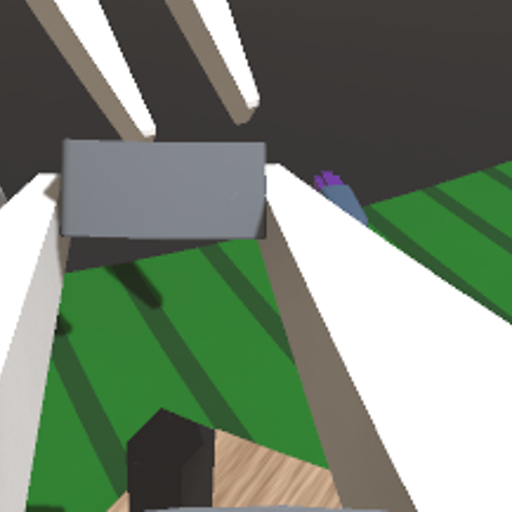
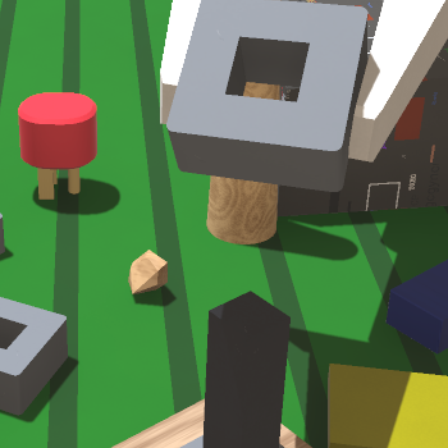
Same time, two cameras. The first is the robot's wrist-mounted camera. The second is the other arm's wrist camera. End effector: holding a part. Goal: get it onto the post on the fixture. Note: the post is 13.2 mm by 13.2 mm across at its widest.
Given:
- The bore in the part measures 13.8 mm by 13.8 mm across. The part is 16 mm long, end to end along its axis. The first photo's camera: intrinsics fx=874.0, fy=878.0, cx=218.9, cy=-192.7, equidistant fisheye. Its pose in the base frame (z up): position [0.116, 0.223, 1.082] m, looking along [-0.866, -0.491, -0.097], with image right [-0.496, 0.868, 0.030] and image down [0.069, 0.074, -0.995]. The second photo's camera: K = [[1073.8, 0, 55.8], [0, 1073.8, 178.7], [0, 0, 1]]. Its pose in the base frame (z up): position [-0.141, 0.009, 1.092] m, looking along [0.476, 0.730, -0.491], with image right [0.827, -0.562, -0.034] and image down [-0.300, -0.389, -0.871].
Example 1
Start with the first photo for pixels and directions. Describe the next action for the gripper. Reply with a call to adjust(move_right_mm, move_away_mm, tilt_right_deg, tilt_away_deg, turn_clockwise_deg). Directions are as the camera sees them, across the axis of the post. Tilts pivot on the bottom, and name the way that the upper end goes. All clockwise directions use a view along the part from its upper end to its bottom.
adjust(2.1, -0.3, 0, -32, 35)
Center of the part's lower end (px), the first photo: (160, 237)
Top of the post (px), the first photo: (171, 436)
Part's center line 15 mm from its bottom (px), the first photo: (160, 154)
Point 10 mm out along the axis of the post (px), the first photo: (171, 404)
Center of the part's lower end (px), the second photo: (272, 113)
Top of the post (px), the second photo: (249, 313)
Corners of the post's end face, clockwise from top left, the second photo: (208, 310), (250, 290), (290, 317), (248, 338)
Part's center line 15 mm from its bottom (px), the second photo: (267, 71)
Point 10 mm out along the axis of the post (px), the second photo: (251, 278)
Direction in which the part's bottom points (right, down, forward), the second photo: [0.23, 0.49, 0.84]
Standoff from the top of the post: 51.8 mm
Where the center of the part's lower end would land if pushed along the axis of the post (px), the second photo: (258, 316)
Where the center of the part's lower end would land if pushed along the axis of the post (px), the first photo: (160, 435)
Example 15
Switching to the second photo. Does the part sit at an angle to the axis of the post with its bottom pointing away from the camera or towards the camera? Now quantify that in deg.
Away, 31.8 degrees
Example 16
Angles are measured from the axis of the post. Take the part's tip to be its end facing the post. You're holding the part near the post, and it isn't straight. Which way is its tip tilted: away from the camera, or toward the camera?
away
